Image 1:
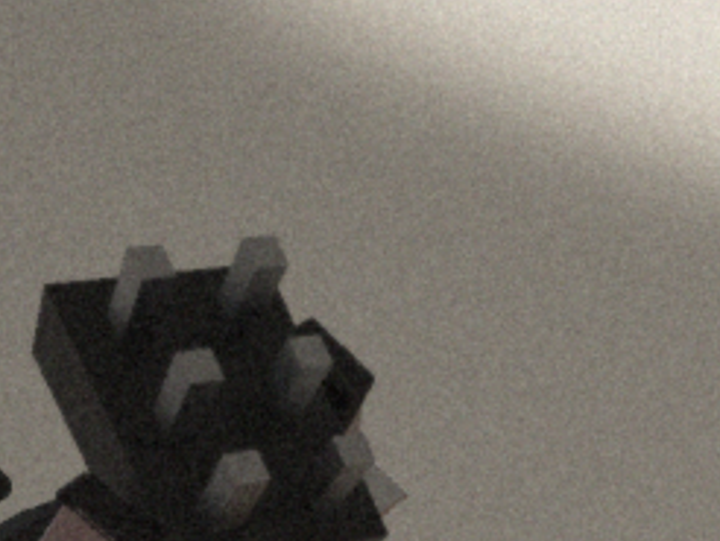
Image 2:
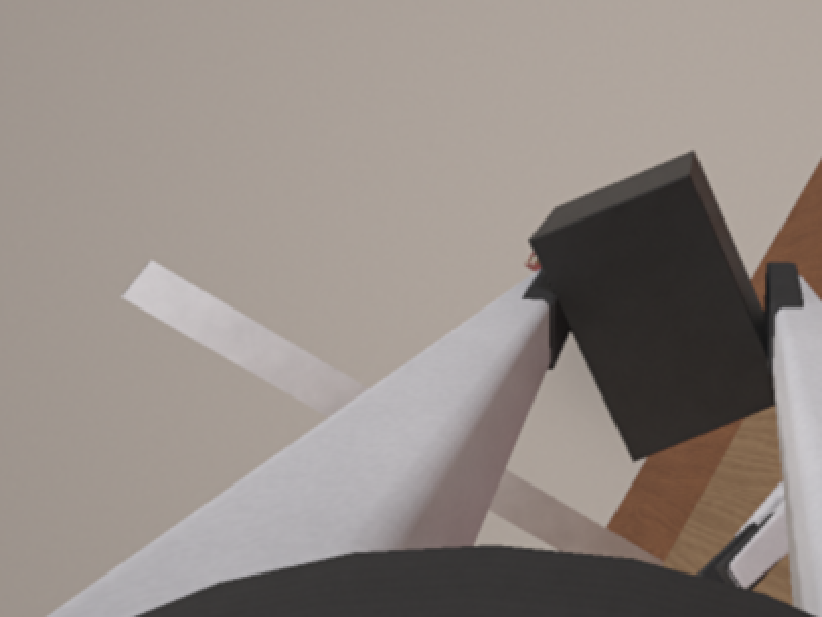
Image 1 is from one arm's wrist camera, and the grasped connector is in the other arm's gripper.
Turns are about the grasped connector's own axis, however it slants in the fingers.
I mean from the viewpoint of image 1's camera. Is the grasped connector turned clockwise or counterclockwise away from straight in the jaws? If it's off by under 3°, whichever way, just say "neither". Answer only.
clockwise
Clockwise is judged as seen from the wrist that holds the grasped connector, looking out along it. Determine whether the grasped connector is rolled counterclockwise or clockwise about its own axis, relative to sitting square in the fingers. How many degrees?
counterclockwise, 25°
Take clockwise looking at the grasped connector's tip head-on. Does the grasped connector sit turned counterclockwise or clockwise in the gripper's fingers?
clockwise
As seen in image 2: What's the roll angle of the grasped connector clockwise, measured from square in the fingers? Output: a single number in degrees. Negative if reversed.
-25
